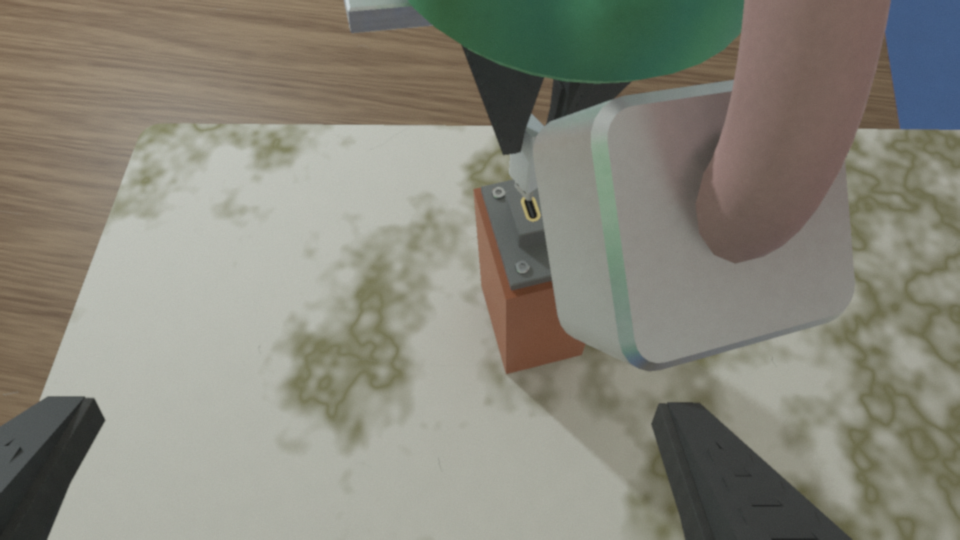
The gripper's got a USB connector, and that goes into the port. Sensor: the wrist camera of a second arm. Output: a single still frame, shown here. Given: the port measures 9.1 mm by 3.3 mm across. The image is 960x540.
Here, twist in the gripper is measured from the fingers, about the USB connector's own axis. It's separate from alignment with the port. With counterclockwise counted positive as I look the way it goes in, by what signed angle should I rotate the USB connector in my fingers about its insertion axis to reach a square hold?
-22°
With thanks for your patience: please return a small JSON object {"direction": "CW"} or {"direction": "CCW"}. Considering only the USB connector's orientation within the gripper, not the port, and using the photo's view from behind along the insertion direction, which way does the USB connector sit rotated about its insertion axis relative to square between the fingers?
{"direction": "CCW"}
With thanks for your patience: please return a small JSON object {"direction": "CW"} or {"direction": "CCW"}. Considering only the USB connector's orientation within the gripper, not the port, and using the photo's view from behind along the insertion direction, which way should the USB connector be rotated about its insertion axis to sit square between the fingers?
{"direction": "CW"}
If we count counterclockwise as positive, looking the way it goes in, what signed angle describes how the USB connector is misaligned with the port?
22°
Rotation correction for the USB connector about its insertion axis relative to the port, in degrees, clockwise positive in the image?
+22
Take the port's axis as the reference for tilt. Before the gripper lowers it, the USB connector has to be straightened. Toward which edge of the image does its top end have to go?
Left
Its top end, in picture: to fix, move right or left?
left
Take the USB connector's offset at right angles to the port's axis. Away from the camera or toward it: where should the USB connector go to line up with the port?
Away from it
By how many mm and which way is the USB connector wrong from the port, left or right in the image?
2.8 mm left
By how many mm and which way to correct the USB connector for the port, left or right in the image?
2.8 mm right
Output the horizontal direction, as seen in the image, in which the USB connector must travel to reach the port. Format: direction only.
right
